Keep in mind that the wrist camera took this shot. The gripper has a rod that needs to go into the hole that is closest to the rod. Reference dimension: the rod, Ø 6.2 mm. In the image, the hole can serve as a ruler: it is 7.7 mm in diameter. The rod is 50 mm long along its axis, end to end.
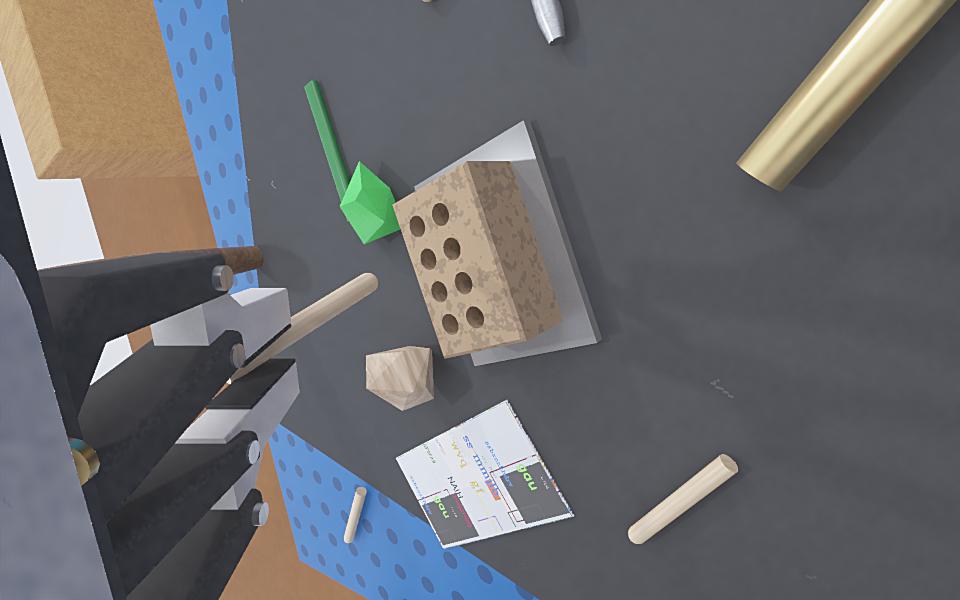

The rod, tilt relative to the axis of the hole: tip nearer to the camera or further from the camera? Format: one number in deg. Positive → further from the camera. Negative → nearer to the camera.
-5
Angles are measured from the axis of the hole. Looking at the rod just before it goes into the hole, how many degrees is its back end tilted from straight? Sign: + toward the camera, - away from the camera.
-5°
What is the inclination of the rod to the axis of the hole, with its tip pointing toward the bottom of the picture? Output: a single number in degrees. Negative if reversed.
-16
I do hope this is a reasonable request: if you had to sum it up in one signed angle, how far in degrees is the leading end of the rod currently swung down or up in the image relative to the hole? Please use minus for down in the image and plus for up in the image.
+16°
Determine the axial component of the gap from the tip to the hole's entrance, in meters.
0.0247
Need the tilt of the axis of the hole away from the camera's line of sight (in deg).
45
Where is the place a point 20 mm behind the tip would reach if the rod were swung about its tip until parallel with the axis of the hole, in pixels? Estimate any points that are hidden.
[318, 292]
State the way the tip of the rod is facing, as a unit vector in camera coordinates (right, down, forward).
[0.58, -0.49, 0.65]
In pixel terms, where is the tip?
[375, 278]
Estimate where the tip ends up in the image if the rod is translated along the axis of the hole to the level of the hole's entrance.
[430, 265]
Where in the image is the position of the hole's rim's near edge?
[435, 257]
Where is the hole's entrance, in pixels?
[428, 259]
